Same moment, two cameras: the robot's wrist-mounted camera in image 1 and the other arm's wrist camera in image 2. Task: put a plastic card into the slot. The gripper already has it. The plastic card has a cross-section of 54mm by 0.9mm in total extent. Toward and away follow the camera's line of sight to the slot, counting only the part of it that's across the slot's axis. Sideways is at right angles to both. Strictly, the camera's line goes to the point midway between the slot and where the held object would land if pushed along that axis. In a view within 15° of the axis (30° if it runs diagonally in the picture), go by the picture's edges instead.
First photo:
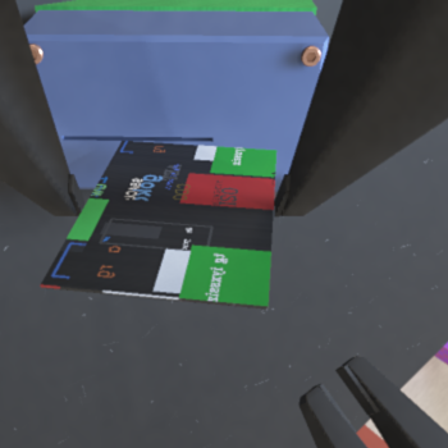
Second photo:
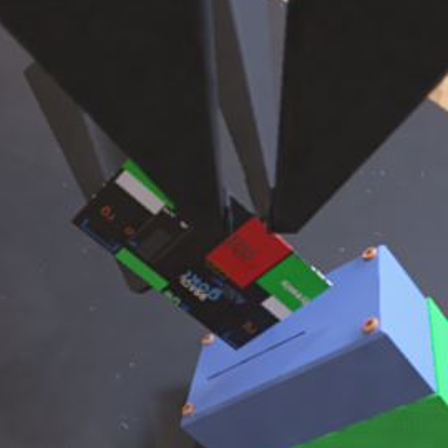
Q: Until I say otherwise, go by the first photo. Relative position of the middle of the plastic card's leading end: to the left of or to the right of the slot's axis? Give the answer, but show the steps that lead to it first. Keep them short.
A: Tip at (198, 146), slot at (137, 138)
Gap along the axis ≈ 9.2 mm
Pushed straight in, it lands at (198, 135)
Its miss has a component of 60.0 px right
Scale that way ≈ 2.78 px/mm
Offset = 60.0 / 2.78 = 21.6 mm
=> Right
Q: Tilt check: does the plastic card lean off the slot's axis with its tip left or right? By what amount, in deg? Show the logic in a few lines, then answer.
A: Tip at (198, 146)
50 mm back along its center line: (175, 219)
If it were straight, that would be at (197, 219)
The difference has a component of 21.9 px left
At about 3.57 px/mm, that's 21.9 / 3.57 = 6.1 mm
Its back end leans asin(6.1 / 50) = 7° that way, so its tip points right
=> Right, 7 degrees
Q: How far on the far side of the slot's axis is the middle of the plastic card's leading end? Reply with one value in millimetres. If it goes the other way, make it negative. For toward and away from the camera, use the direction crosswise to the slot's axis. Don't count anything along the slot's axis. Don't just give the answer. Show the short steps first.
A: The first photo: tip at (198, 146), slot at (137, 138)
The second photo: tip at (281, 320), slot at (253, 357)
Let g be the gap along the axis, d the offset away from the first photo's camera, and s the offset to the right in the first photo
s ≈ 21.6 mm
In the first photo it looks -2.5 mm out along the axis: 0.39 g + 0.91 d - 0.12 s = -2.5
In the second photo it looks 2.4 mm out along the axis: 0.88 g - 0.36 d - 0.33 s = 2.4
Solving: g = 9.2 mm, d = -3.9 mm
=> -3.9
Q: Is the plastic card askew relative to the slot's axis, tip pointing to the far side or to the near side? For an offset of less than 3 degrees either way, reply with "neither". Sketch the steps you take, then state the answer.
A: If it were straight, the plastic card would be seen about 23° from end-on
It's seen about 24° from end-on
Its back end leans 24 - 23 = 1° to the far side, so its tip points to the near side
=> neither
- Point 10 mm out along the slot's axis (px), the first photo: (135, 150)
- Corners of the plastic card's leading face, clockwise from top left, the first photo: (126, 140), (272, 149), (272, 152), (126, 142)
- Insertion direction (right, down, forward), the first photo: [0.03, -0.62, 0.78]
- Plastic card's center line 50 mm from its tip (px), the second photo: (188, 241)
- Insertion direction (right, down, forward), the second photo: [0.62, 0.64, 0.45]
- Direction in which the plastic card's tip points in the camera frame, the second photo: [0.72, 0.58, 0.39]
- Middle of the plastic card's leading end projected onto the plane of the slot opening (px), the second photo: (295, 334)
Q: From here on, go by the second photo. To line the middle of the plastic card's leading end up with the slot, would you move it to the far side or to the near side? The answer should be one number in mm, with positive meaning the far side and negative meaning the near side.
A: 10.9
